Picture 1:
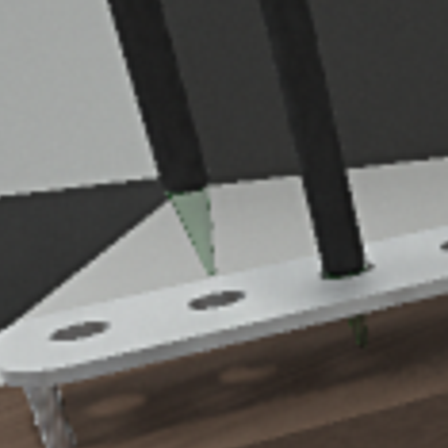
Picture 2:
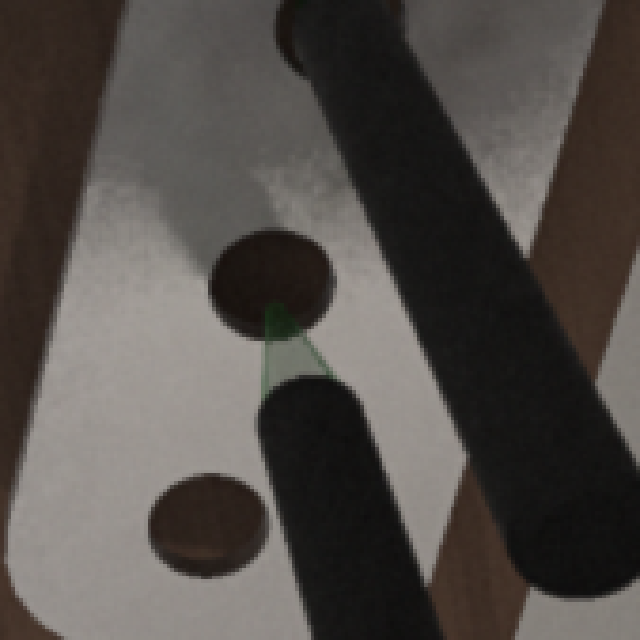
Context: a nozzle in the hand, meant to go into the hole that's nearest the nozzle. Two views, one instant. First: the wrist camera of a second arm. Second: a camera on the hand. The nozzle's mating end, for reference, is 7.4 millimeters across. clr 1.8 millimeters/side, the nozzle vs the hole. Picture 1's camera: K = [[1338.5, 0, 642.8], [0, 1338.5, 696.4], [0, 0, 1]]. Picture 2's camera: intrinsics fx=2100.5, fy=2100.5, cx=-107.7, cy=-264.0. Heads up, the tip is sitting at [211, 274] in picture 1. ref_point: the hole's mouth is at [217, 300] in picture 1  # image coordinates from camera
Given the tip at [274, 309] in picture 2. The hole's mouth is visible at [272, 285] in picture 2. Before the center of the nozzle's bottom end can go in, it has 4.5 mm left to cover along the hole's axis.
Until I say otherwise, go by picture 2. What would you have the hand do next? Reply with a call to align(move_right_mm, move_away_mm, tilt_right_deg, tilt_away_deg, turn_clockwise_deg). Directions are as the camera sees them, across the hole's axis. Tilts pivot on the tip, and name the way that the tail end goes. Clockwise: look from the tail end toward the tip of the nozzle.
align(0.4, 0.7, 0, 0, 0)
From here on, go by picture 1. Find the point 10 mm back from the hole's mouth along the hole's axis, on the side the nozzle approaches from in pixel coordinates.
[201, 245]
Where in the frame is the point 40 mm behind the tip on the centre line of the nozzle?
[144, 35]
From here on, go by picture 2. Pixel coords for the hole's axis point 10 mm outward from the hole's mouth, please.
[292, 351]
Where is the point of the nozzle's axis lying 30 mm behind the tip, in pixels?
[346, 540]
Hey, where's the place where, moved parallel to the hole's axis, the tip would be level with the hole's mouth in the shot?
[266, 280]
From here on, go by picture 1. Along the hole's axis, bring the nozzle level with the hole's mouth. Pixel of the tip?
[218, 298]
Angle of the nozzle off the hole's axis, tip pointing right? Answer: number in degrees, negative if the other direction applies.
0
